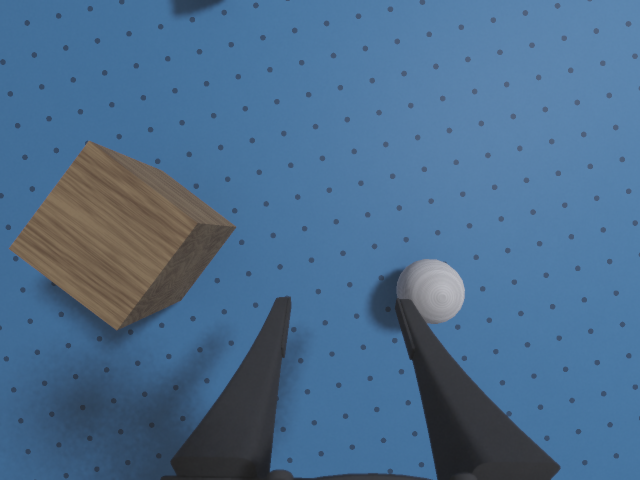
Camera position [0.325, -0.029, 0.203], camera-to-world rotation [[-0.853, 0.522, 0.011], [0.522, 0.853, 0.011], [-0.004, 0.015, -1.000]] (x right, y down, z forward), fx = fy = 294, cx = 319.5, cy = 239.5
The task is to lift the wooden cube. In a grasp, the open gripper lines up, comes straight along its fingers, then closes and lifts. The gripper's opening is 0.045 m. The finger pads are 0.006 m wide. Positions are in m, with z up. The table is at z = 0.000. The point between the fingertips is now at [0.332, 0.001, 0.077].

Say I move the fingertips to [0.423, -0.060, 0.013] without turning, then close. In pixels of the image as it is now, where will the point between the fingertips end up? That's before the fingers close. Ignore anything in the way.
[167, 272]

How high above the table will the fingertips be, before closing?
0.013 m

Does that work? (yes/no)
no
